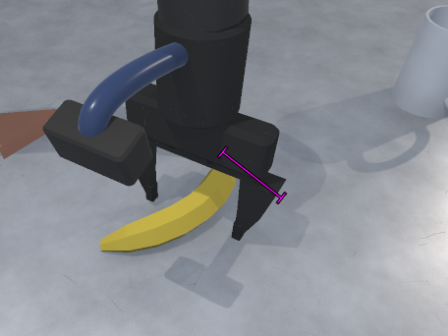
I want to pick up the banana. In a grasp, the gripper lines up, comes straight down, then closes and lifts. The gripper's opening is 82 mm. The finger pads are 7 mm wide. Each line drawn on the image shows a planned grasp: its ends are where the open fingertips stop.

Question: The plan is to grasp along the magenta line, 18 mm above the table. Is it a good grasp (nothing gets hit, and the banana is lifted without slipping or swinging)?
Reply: No
